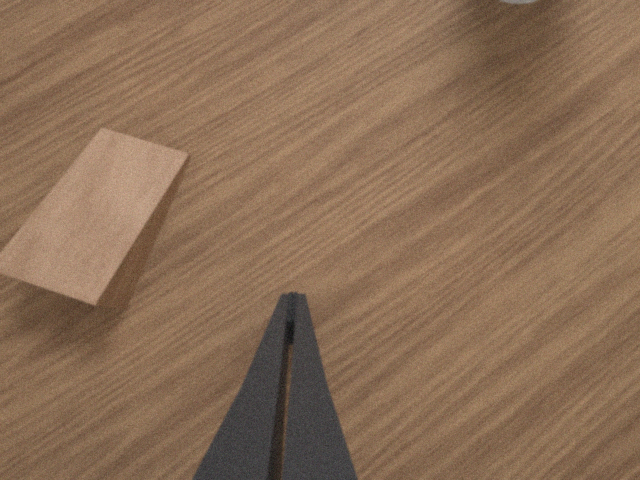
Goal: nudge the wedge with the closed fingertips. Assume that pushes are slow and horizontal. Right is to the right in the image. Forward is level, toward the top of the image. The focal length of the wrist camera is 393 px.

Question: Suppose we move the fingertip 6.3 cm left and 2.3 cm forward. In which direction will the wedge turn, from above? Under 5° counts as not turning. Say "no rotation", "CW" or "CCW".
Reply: no rotation
